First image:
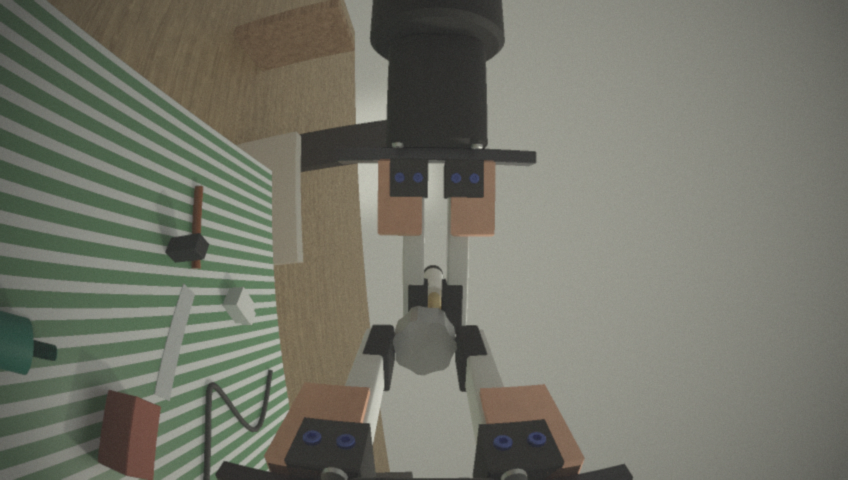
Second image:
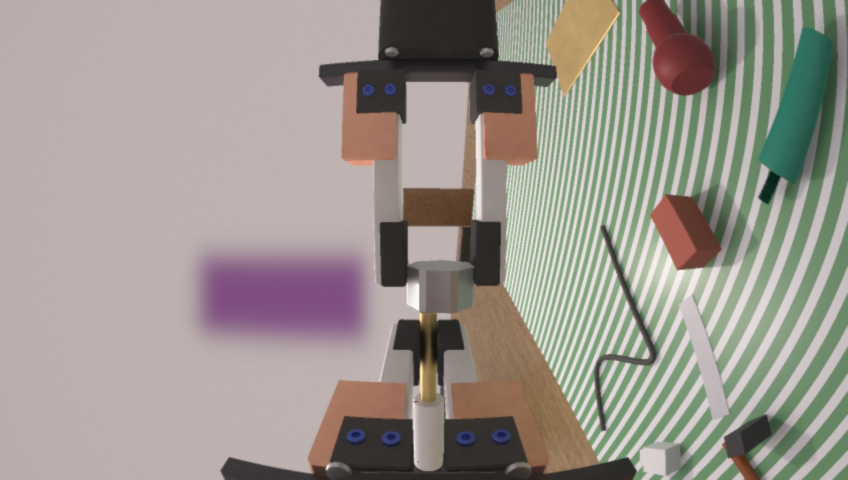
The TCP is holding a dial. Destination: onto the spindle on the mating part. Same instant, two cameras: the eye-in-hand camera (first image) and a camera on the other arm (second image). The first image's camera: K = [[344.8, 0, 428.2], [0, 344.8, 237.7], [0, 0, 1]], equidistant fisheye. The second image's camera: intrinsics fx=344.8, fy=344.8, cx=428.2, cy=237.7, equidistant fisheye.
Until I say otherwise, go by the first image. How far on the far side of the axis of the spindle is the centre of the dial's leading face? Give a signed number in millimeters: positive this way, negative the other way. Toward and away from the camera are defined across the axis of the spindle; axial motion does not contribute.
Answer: 0.6
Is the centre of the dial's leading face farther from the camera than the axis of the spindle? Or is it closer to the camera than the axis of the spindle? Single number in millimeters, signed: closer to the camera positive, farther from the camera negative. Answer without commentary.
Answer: -0.6
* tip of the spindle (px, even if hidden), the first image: [435, 327]
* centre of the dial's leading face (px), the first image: [424, 332]
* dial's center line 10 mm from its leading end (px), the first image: [424, 342]
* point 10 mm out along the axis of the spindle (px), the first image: [435, 337]
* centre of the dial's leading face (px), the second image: [440, 304]
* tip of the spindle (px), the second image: [428, 312]
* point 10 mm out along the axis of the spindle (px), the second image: [428, 287]
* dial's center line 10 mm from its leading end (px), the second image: [440, 278]
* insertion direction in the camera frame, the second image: [0.00, 1.00, 0.09]
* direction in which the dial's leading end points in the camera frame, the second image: [-0.01, 1.00, 0.09]
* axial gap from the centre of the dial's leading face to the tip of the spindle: 3.2 mm
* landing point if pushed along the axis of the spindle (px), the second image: [440, 311]
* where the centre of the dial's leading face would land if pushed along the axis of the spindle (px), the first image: [424, 328]
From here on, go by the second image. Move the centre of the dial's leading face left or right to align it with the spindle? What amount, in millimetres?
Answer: 4.6 mm left
